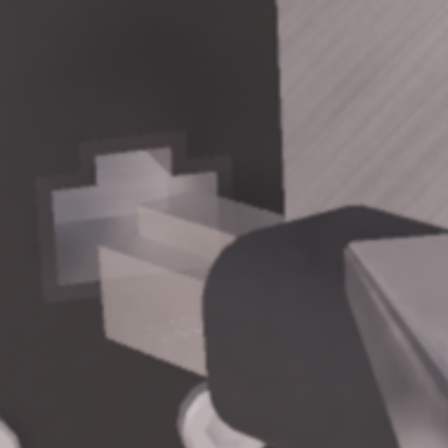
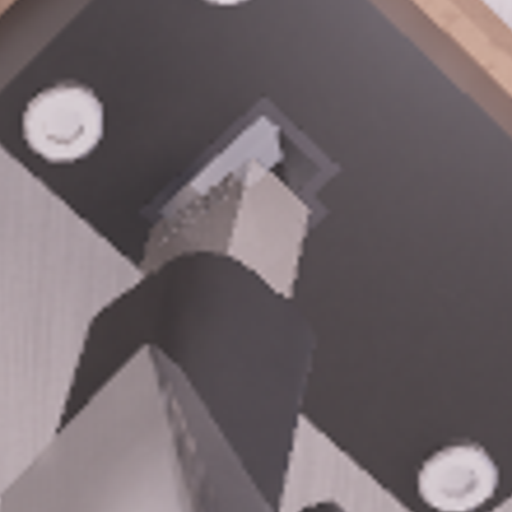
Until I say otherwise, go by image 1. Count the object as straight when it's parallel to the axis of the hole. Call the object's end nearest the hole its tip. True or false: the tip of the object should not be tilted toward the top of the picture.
False
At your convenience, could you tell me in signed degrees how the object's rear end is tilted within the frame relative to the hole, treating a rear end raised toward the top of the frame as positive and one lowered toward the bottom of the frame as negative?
+3.3°
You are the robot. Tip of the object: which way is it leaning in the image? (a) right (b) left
b
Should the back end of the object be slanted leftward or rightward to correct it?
It should be slanted leftward.
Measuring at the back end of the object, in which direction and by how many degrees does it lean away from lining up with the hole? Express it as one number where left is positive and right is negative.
-20.1°
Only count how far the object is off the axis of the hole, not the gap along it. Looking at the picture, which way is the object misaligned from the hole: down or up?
Down
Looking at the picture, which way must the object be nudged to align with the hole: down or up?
Up
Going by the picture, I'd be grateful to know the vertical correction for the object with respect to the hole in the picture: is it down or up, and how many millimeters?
Up, 1.3 mm
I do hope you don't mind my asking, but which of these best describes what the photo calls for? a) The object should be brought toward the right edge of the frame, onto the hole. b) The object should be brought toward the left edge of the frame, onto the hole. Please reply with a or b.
b
